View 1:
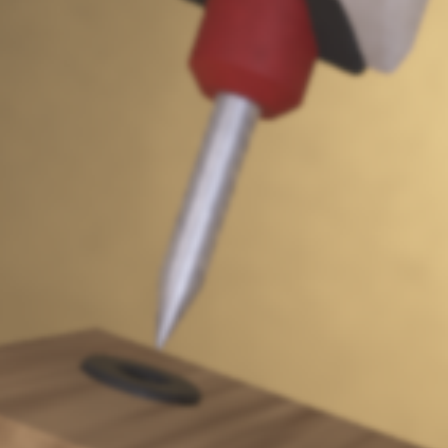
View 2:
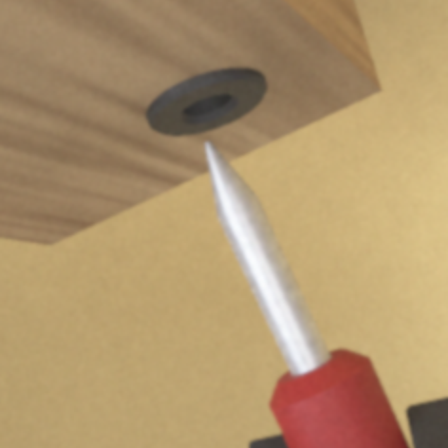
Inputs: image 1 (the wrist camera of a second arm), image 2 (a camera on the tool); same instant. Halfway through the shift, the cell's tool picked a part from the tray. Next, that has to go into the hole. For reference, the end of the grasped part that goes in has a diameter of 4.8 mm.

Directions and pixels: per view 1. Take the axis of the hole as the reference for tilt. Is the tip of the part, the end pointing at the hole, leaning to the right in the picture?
No
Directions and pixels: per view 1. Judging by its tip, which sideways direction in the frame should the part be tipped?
Right
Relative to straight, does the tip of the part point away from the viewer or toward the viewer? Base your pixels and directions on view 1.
toward
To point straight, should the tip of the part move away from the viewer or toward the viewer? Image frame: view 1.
away
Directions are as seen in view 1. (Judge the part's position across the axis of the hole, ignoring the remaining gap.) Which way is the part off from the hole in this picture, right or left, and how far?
Right, 0.7 mm
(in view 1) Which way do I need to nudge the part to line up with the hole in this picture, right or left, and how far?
Left, 0.7 mm
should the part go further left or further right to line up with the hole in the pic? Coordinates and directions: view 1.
further left
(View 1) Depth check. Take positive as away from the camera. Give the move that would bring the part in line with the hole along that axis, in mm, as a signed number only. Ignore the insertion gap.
+1.0
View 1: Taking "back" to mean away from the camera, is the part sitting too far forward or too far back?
too far forward
